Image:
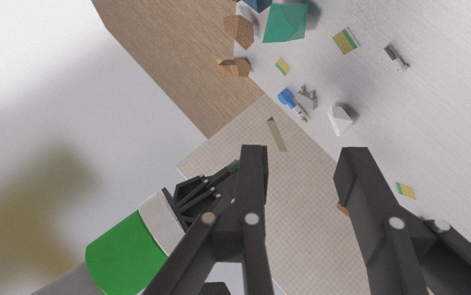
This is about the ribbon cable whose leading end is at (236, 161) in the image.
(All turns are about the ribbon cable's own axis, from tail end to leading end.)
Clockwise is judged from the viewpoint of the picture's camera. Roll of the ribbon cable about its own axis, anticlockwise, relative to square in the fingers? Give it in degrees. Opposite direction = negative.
-14.8
